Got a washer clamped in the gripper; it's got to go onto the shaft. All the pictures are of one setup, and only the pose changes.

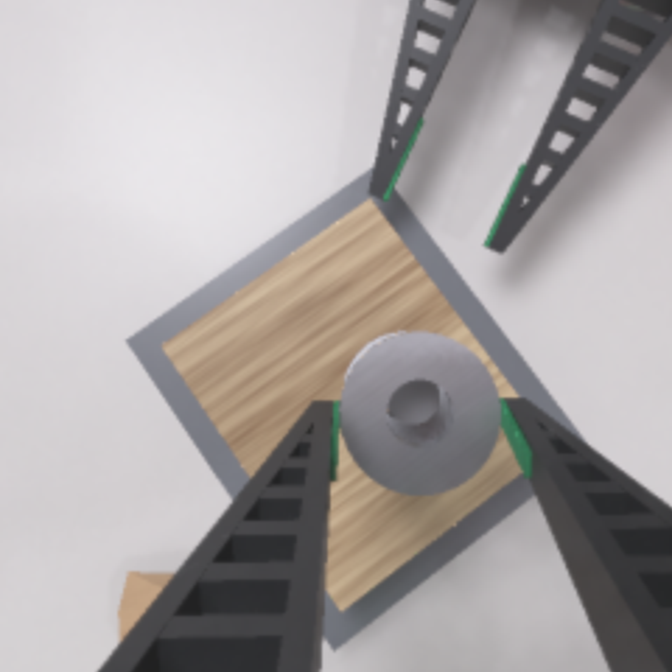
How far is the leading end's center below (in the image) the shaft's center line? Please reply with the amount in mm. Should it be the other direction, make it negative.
3
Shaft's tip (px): (412, 396)

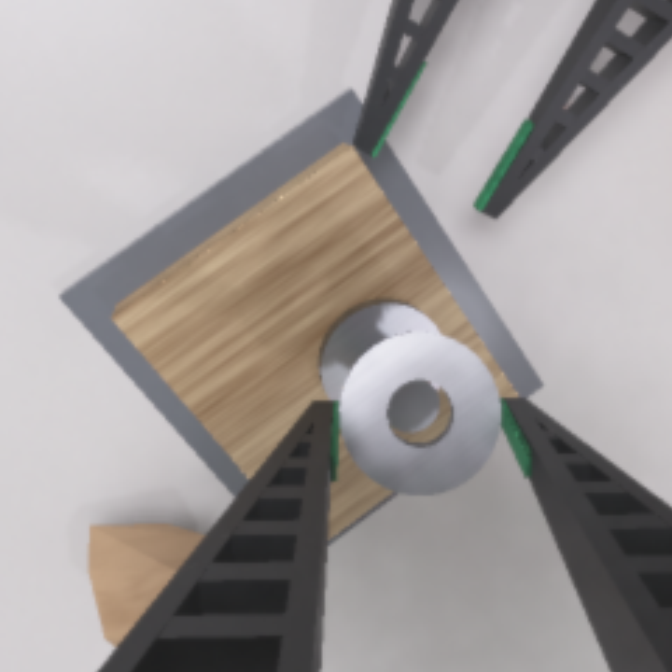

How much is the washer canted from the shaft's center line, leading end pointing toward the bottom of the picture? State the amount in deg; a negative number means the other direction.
17

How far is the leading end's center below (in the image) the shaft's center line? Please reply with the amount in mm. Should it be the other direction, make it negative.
-3
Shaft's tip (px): (412, 406)

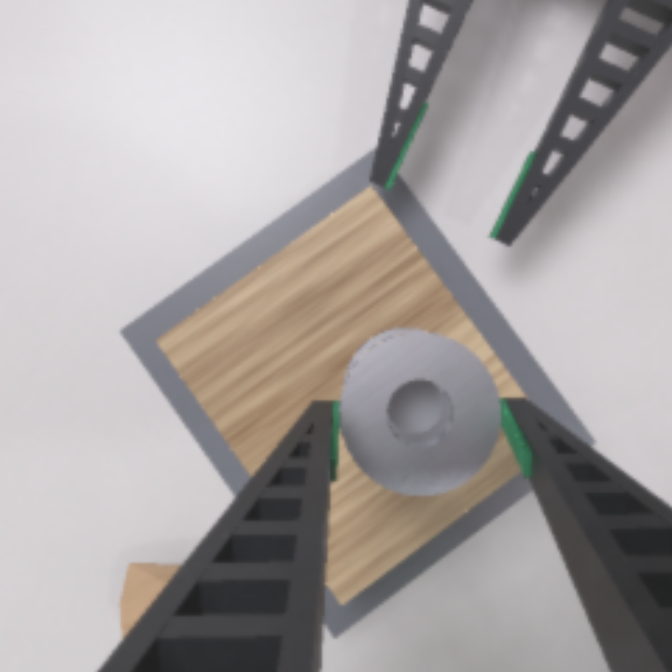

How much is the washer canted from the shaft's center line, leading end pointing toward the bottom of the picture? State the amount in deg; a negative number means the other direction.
0

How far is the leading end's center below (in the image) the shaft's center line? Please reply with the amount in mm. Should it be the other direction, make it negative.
0
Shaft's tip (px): (414, 404)

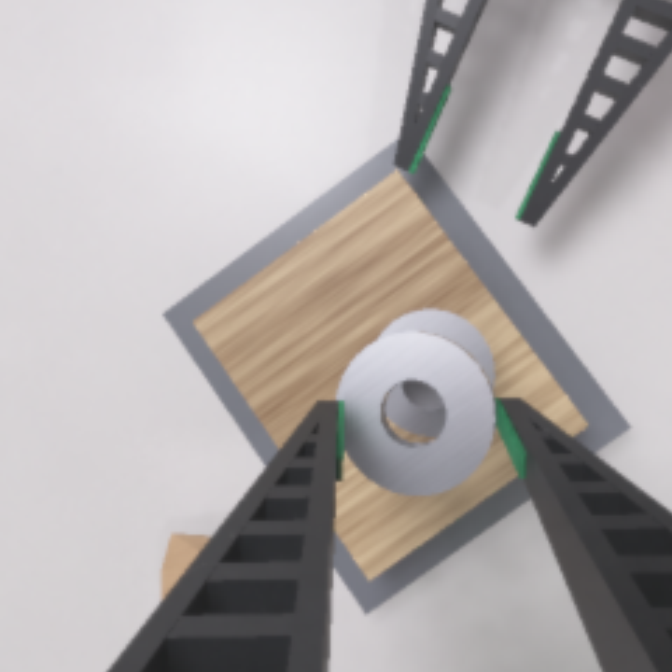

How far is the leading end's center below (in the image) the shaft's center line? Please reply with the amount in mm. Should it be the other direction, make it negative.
5
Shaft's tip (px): (429, 381)

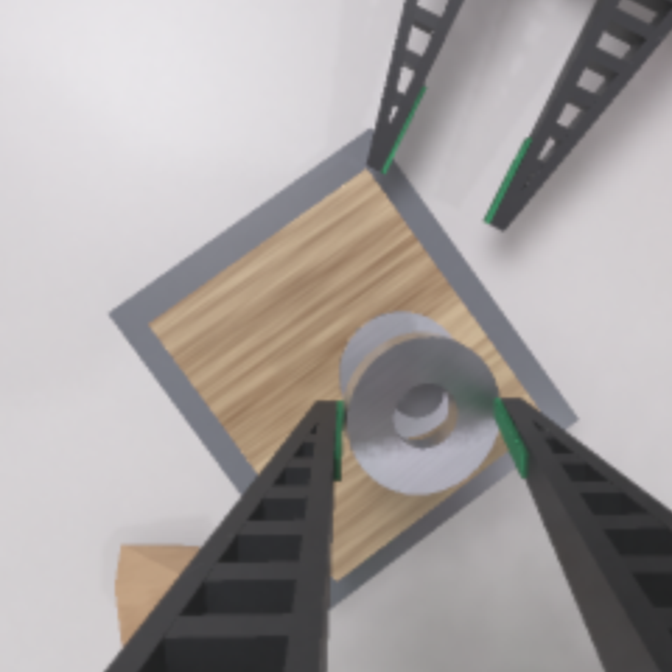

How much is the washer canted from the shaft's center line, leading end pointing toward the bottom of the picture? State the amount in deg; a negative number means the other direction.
-7

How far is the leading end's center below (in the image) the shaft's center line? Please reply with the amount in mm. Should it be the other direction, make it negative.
2
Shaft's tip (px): (417, 390)

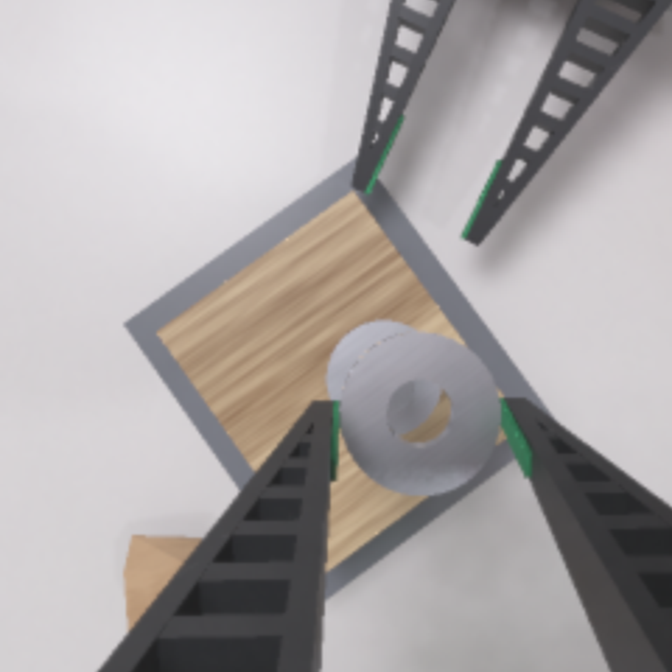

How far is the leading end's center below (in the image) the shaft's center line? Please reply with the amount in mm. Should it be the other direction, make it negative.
2
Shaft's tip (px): (388, 387)

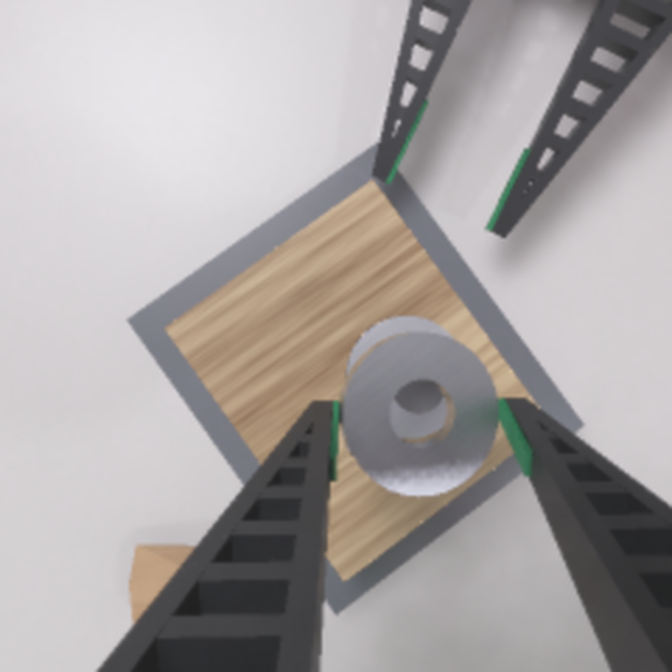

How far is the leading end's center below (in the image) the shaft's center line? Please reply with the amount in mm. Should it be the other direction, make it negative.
3
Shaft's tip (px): (418, 386)

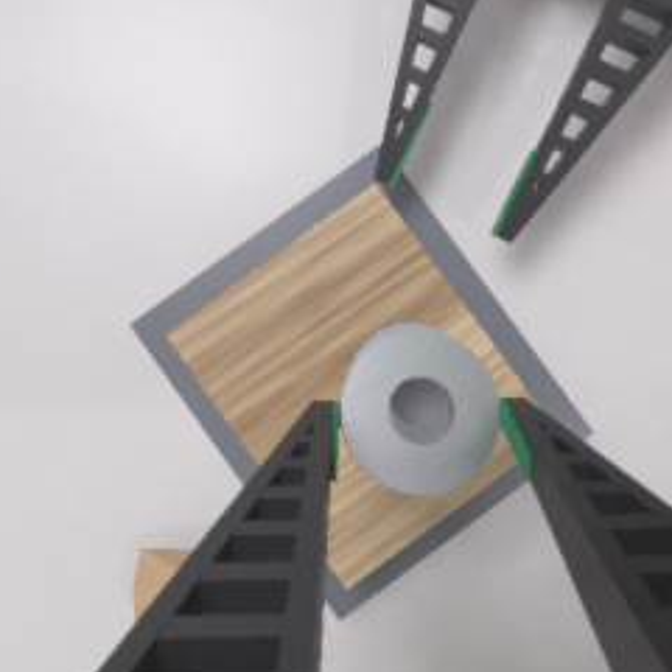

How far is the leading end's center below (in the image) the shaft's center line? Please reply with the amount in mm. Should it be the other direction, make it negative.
1
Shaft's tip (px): (417, 398)
